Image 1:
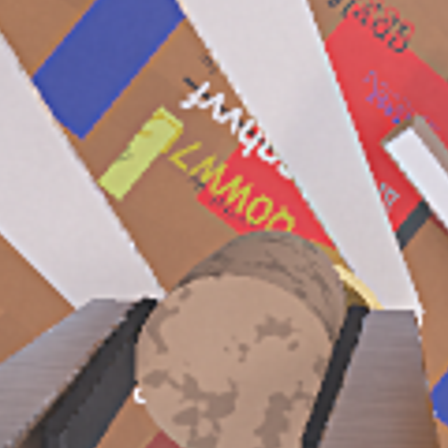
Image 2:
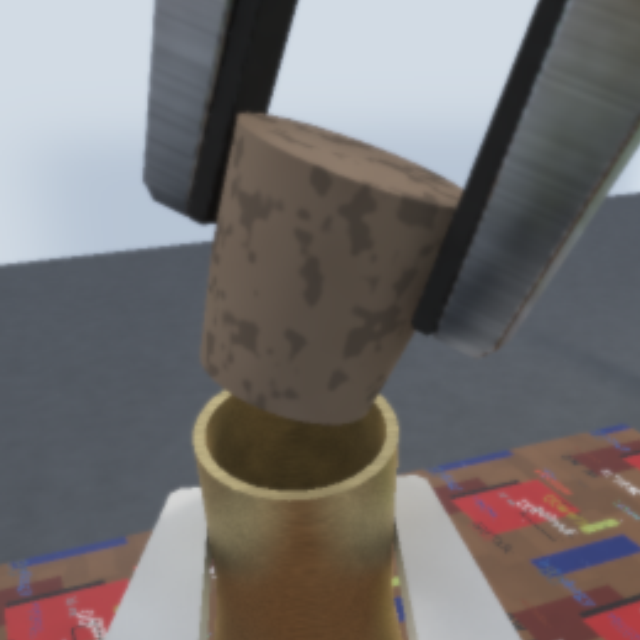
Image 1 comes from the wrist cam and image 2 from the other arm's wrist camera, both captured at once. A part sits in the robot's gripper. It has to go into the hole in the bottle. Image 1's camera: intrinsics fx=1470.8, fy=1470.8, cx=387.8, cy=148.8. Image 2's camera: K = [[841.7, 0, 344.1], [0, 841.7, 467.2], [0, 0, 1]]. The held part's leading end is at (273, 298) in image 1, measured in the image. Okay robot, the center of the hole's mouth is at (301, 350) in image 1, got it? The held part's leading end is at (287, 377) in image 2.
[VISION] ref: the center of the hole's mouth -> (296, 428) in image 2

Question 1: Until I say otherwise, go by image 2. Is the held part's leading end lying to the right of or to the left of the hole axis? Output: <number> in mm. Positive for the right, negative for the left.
-0.7

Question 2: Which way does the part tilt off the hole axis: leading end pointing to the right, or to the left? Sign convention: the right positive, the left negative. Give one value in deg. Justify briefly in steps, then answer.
Leading end at (287, 377)
20 mm back along its center line: (349, 190)
If it were straight, that would be at (275, 194)
The difference has a component of 74.7 px to the right
At about 10.95 px/mm, that's 74.7 / 10.95 = 6.8 mm
Its rear end leans asin(6.8 / 20) = 20° that way, so its leading end points to the left
So: -20

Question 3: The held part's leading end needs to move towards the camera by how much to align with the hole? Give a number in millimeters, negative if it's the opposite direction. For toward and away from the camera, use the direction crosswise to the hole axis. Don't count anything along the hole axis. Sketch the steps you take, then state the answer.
Leading end at (287, 377), hole at (296, 428)
Gap along the axis ≈ 13.8 mm
Pushed straight in, it lands at (293, 474)
Its miss has a component of 45.8 px nearer to the camera
Scale that way ≈ 5.47 px/mm
Offset = 45.8 / 5.47 = 8.4 mm
So: -8.4

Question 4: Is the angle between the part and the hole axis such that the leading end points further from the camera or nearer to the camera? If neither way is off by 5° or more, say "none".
Nearer
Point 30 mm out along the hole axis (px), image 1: (308, 365)
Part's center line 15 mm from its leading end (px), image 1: (249, 344)
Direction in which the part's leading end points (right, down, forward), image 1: [0.11, -0.26, 0.96]
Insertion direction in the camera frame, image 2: [0.00, 0.74, 0.67]
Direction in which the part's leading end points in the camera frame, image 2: [-0.32, 0.83, 0.46]
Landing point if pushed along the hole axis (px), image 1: (272, 296)
